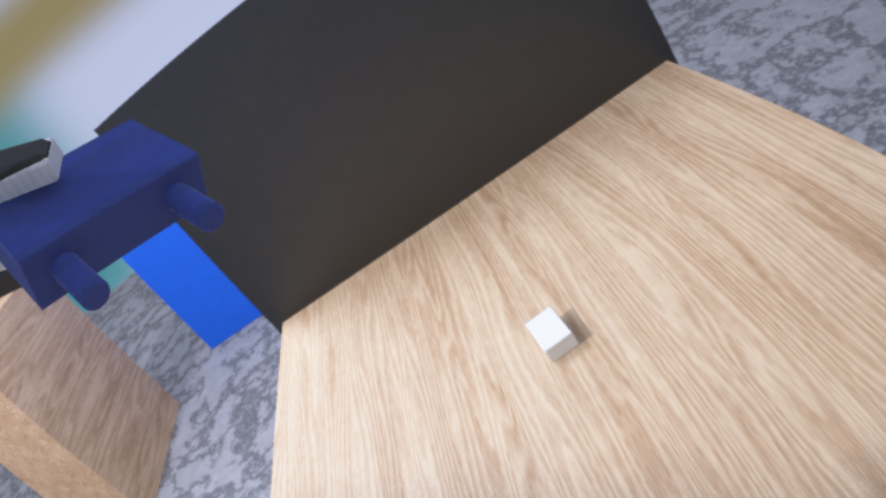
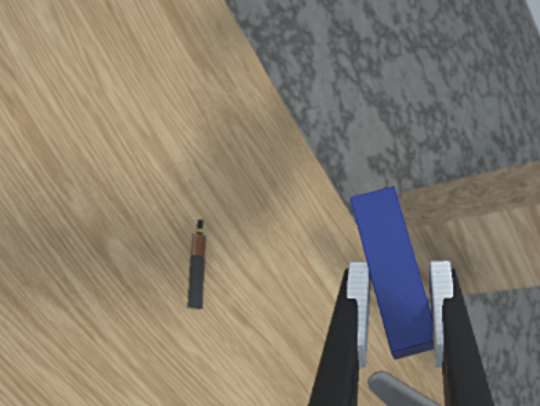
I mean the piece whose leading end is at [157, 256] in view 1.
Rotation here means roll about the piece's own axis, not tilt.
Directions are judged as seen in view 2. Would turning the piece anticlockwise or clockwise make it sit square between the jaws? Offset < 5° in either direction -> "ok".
Clockwise

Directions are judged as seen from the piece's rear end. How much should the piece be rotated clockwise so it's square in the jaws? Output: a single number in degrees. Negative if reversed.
+15

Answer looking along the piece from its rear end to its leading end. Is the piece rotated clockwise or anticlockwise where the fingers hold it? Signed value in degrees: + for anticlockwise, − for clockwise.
+15

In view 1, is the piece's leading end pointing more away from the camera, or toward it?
Toward
